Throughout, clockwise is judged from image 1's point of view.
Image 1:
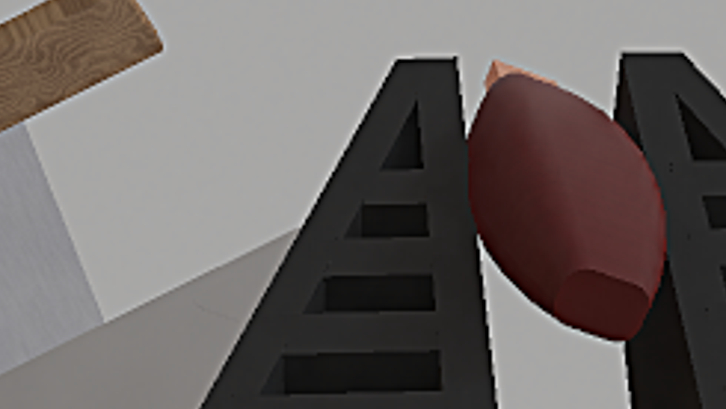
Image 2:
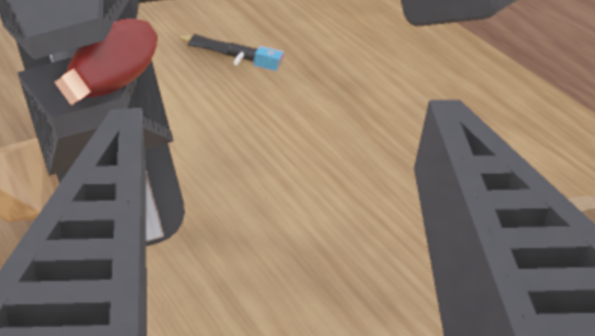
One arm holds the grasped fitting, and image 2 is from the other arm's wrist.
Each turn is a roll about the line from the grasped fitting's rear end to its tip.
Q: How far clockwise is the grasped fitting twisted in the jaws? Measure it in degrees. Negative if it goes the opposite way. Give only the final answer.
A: 22
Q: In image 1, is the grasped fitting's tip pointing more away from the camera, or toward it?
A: Away
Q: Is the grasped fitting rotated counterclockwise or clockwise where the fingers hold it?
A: Clockwise
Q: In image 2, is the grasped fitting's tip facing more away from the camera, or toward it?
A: Toward
